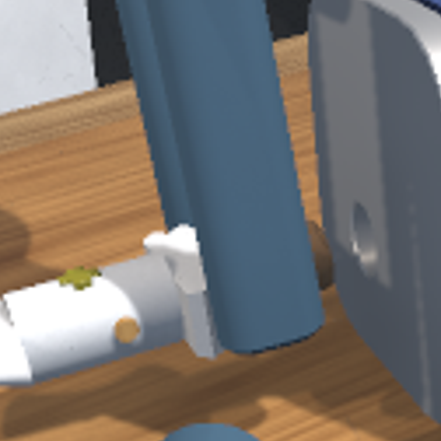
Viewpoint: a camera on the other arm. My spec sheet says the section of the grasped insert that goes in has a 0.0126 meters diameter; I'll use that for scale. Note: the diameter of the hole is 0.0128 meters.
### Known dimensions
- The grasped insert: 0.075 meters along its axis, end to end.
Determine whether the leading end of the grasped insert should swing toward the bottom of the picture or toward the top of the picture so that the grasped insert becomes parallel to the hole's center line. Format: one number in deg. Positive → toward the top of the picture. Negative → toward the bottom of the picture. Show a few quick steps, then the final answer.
Leading end at (321, 253)
50 mm back along its center line: (43, 332)
If it were straight, that would be at (37, 307)
The difference has a component of 25.8 px toward the bottom of the picture
At about 6.05 px/mm, that's 25.8 / 6.05 = 4.3 mm
Its back end leans asin(4.3 / 50) = 5° that way, so its leading end points toward the top of the picture
Answer: -5
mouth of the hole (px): (363, 239)
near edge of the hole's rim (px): (373, 237)
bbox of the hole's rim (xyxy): [351, 204, 375, 275]
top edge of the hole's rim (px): (356, 204)
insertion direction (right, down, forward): [0.96, -0.16, 0.25]
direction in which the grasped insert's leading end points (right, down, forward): [0.93, -0.23, 0.28]
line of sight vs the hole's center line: 73°
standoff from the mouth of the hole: 8.6 mm
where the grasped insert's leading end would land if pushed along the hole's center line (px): (367, 244)
